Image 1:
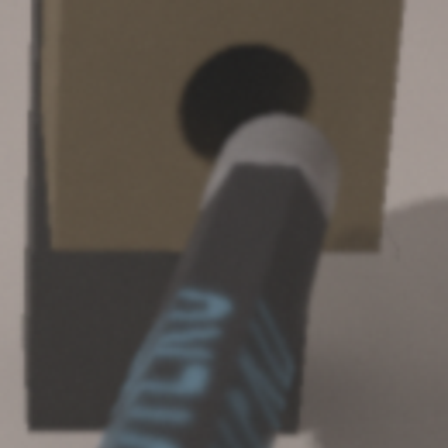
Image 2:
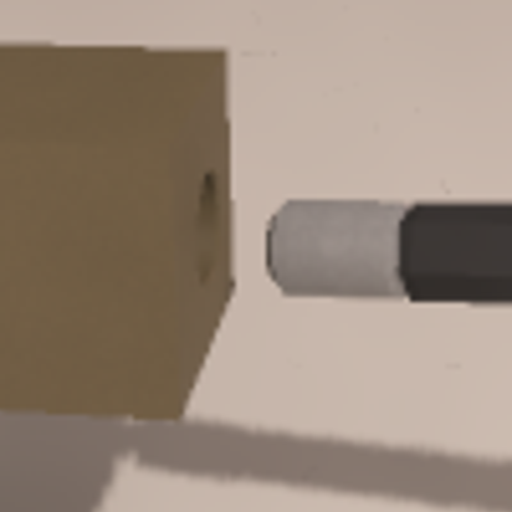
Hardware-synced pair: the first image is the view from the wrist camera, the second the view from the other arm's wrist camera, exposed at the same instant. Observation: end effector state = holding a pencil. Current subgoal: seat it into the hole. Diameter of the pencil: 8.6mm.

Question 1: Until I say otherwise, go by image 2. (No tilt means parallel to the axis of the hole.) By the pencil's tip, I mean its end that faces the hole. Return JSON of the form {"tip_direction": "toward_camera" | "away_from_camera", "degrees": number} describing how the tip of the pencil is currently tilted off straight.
{"tip_direction": "away_from_camera", "degrees": 13.3}
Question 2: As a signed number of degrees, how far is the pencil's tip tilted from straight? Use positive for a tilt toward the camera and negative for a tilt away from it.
-13.3°
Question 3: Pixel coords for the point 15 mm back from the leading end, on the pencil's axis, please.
(439, 251)
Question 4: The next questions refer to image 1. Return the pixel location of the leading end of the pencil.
(279, 171)
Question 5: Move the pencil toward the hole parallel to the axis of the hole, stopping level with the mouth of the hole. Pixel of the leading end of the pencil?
(270, 142)
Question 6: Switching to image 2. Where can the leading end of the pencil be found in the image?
(279, 247)
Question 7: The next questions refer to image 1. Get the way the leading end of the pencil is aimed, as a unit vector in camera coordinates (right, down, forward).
[0.19, -0.36, 0.91]
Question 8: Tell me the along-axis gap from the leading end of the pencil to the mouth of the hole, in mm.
6
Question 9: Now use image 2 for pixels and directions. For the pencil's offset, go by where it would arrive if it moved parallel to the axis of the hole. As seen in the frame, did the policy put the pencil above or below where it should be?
Below
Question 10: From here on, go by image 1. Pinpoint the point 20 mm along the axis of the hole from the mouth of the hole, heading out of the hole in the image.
(279, 215)
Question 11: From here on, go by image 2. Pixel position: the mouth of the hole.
(209, 228)
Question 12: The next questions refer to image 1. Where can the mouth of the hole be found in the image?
(248, 111)
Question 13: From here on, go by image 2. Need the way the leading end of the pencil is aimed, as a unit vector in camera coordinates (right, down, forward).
[-0.93, 0.04, 0.36]
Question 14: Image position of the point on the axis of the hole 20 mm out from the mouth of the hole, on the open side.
(433, 238)
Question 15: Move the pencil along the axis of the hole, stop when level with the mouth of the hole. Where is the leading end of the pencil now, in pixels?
(213, 244)
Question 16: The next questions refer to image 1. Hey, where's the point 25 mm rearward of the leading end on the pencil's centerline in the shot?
(246, 271)
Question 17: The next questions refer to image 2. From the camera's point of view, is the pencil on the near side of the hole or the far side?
The far side.
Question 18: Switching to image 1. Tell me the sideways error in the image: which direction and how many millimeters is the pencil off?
Right, 1 mm
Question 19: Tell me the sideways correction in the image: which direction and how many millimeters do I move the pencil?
Left, 1 mm
